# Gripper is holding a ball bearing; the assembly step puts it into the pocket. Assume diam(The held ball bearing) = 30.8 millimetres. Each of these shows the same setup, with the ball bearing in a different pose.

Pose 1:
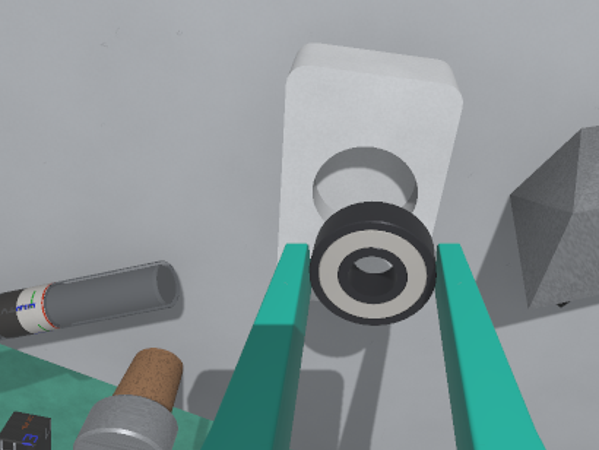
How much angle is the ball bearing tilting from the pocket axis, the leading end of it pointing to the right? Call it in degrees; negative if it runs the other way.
+3
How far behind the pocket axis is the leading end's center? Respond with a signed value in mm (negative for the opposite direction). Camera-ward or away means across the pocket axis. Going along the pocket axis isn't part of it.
+1
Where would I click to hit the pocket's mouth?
(365, 194)
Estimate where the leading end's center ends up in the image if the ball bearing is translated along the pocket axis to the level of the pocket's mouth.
(374, 198)

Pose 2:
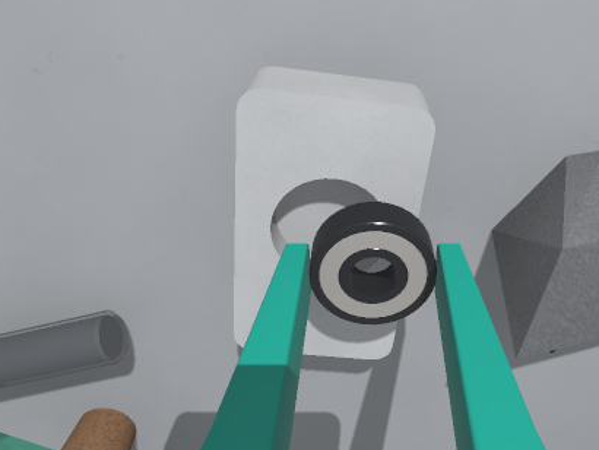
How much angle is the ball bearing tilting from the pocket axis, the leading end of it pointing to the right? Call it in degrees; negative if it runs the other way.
0
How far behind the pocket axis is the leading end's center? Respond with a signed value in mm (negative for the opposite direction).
+2
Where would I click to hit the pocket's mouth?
(330, 232)
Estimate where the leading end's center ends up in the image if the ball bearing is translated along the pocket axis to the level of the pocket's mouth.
(371, 239)

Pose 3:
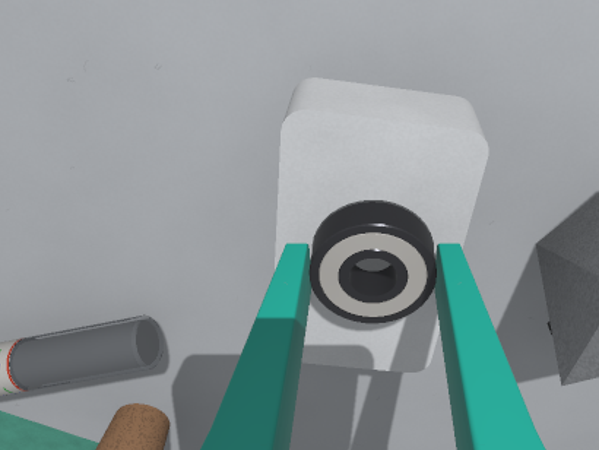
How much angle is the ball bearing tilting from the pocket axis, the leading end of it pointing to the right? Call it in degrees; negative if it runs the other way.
0
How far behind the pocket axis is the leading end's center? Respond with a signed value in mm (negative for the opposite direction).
0
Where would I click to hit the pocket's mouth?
(373, 252)
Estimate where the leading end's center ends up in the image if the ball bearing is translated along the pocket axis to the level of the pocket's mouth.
(373, 252)

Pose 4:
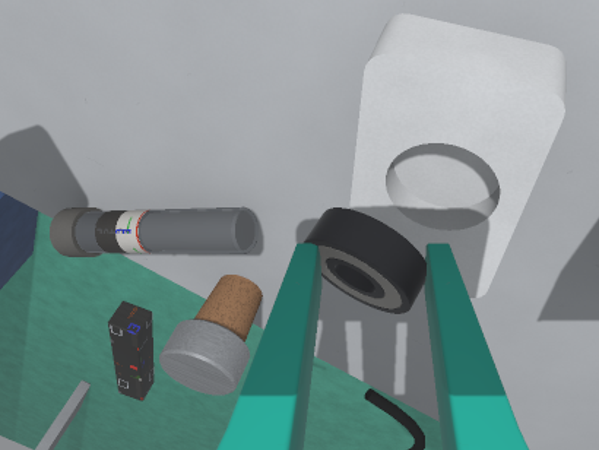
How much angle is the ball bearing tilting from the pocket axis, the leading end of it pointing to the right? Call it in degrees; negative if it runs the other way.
+13
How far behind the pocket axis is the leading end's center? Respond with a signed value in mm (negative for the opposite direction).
+4
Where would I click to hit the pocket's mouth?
(441, 189)
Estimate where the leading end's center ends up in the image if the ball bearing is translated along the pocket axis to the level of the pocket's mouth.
(393, 188)
